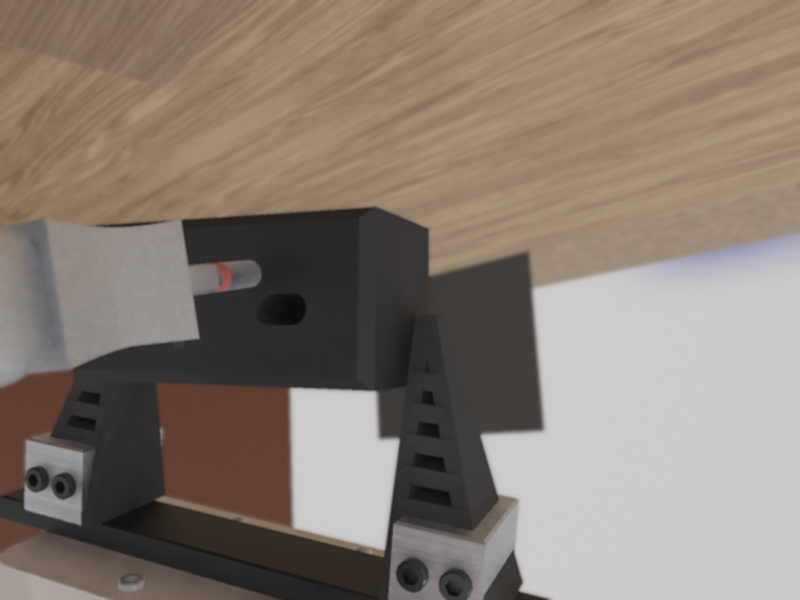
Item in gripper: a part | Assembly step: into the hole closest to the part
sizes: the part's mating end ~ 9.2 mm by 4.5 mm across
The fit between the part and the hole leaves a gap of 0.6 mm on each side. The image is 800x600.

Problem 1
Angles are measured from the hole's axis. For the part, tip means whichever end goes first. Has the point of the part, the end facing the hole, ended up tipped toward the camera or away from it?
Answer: Away from it
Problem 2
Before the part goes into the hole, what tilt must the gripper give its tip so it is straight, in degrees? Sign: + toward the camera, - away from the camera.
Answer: +2°
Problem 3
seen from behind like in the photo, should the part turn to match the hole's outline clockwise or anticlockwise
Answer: clockwise
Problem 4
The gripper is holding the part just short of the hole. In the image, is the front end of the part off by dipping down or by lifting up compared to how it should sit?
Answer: up
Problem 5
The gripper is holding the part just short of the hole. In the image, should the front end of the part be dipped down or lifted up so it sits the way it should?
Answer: down
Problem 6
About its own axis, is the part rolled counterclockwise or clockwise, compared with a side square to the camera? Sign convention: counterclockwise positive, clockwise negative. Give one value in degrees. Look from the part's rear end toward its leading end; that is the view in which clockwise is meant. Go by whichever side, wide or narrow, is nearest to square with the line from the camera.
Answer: 1
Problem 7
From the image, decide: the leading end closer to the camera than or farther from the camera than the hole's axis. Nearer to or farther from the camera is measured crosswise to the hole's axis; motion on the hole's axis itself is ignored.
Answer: Farther
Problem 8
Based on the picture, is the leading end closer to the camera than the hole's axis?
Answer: No
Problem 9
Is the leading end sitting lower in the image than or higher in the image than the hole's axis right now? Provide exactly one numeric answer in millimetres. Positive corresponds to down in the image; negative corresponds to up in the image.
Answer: -5.0
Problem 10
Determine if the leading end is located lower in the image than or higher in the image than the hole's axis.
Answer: Higher
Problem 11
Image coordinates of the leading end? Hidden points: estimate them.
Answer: x=239, y=275
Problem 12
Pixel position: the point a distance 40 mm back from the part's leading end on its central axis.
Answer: x=49, y=297
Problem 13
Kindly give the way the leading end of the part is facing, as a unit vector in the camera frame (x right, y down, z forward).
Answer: [0.36, -0.10, 0.93]
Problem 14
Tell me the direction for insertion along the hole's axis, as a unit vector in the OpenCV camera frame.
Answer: [0.38, 0.05, 0.92]
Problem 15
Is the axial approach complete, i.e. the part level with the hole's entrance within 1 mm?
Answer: No
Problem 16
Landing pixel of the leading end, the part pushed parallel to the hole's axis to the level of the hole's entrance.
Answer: x=258, y=277
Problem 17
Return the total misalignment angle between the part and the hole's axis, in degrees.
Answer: 9 degrees
